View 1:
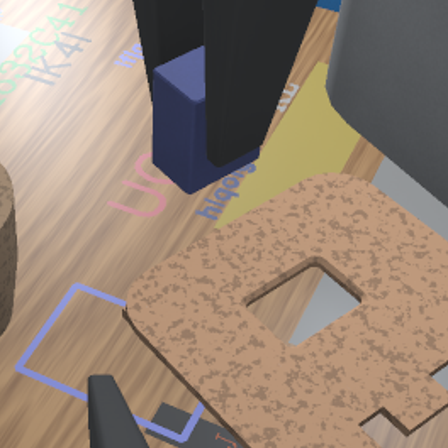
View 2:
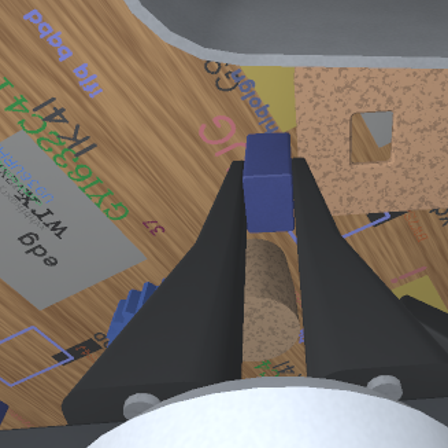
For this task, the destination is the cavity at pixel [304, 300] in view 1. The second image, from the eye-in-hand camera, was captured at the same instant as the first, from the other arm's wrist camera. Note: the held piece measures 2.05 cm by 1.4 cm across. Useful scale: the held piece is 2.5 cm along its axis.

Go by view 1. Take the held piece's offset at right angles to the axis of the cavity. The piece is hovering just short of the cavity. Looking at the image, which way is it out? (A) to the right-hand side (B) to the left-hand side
B
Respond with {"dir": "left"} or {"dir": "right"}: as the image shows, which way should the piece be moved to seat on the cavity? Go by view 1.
{"dir": "right"}
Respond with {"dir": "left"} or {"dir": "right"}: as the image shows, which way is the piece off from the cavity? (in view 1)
{"dir": "left"}
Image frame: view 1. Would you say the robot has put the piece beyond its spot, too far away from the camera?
Yes
